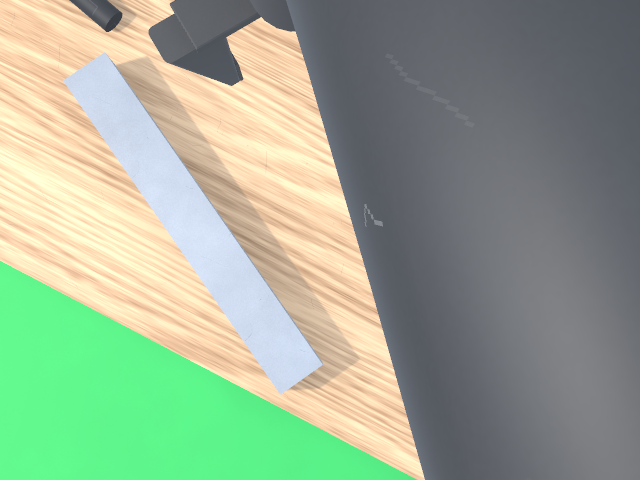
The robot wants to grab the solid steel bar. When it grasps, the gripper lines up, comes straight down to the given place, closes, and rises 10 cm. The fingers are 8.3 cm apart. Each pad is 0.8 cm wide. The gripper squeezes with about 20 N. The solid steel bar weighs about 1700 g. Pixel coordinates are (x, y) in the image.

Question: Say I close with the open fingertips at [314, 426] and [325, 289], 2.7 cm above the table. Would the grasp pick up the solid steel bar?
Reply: No
